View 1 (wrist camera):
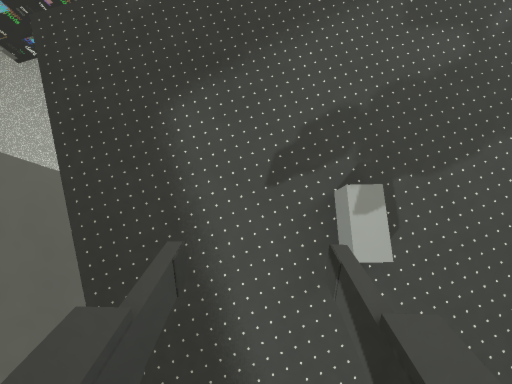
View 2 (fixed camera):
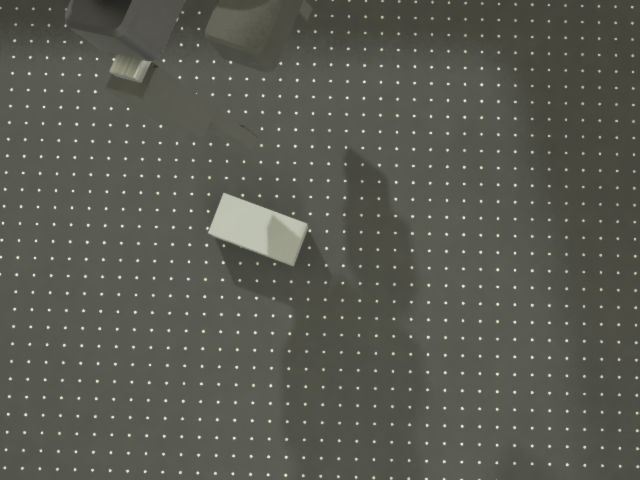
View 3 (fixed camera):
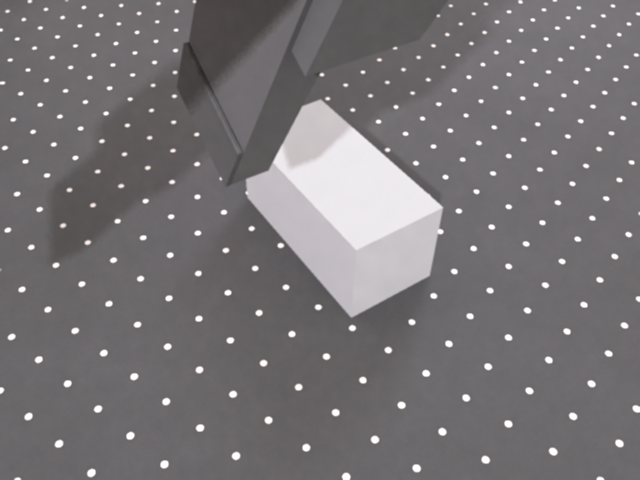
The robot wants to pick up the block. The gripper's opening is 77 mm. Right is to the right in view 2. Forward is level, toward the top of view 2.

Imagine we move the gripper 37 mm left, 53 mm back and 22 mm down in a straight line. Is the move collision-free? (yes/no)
yes
